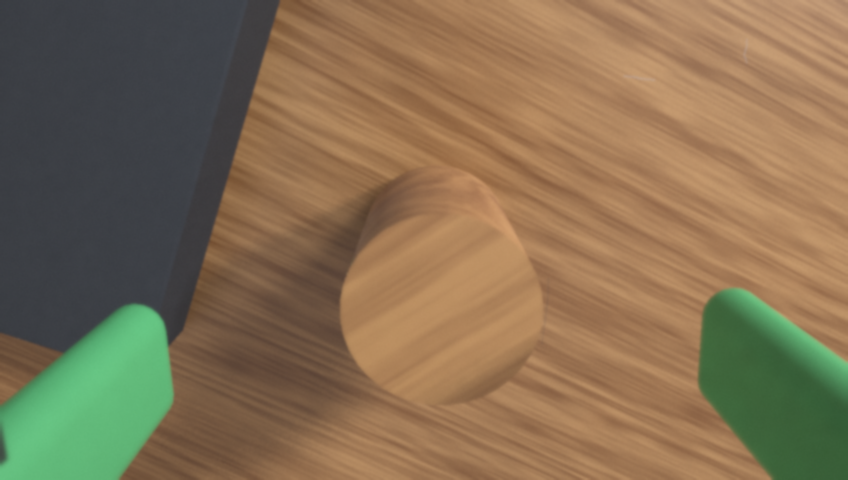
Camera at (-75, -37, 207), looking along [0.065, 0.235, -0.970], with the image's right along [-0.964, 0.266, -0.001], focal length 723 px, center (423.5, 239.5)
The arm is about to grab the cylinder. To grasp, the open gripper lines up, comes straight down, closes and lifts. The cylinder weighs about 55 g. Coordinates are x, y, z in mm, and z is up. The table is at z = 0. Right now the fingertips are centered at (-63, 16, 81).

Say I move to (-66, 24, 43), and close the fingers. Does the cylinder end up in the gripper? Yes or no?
Yes
